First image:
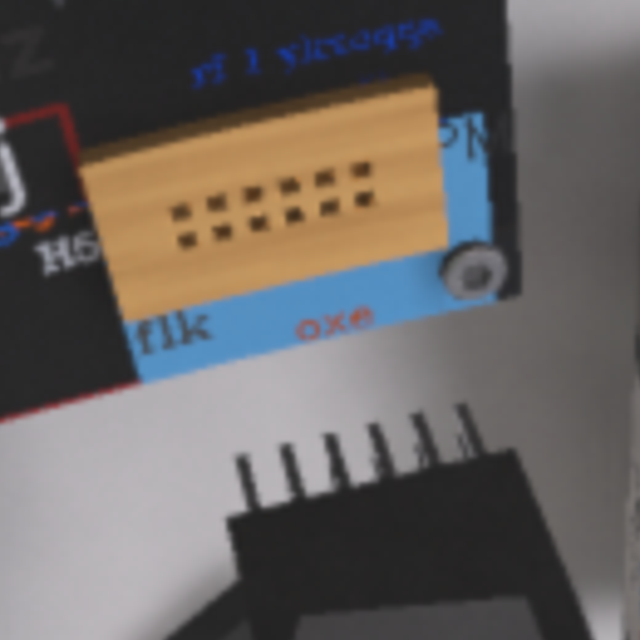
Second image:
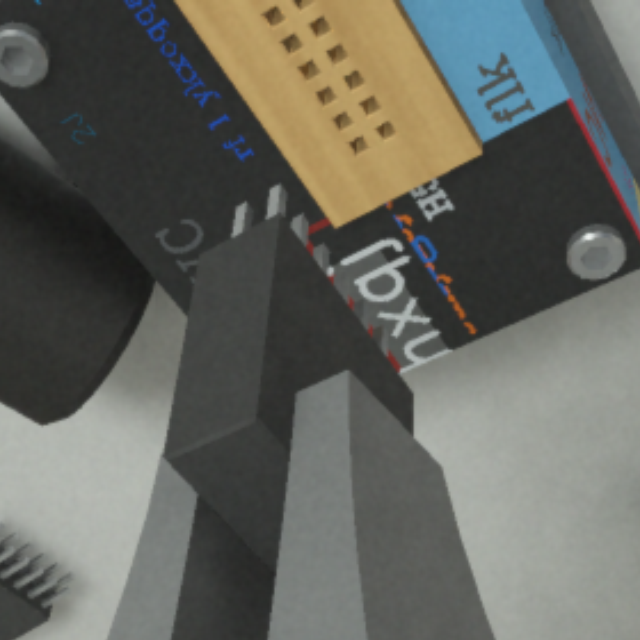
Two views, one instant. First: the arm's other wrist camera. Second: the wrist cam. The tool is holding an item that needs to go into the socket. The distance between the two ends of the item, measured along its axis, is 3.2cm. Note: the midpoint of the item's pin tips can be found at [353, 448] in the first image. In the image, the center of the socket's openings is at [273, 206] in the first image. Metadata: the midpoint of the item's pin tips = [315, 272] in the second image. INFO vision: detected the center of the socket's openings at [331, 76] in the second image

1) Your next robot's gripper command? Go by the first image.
It's lined up and straight, so push it straight in.

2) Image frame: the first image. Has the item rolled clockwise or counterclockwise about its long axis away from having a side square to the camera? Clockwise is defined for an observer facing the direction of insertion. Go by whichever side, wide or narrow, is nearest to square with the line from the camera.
Clockwise
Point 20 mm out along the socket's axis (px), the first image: [315, 331]
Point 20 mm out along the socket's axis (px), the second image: [323, 178]
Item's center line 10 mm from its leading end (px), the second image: [309, 343]
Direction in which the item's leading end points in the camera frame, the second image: [0.08, -0.74, 0.66]
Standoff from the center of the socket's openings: 35.2 mm
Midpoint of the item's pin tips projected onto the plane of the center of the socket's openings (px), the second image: [332, 77]
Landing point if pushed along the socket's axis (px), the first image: [272, 206]

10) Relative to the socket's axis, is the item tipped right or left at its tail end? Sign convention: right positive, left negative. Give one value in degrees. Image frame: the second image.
0
